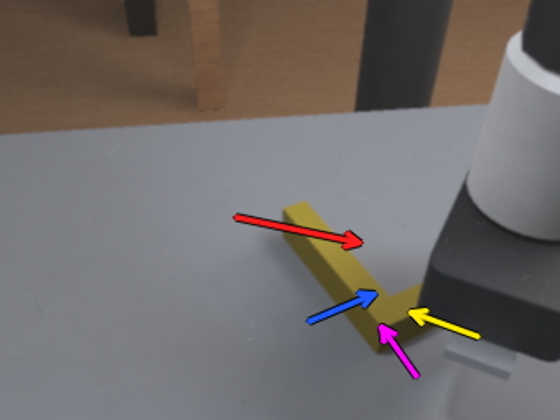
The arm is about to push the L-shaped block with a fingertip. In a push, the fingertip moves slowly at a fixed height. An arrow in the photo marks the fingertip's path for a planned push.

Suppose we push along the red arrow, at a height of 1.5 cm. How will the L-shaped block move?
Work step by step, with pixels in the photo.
The push goes from (236, 217) to (359, 242).
In the photo, it goes mostly right.
The center of mass is at (353, 280). Projected to the push's height, it's at (354, 274).
The push's line passes above the center of mass.
Pushing right, above the center of mass, turns it clockwise.
Answer: It slides, and turns clockwise by about 35° (seen from above).
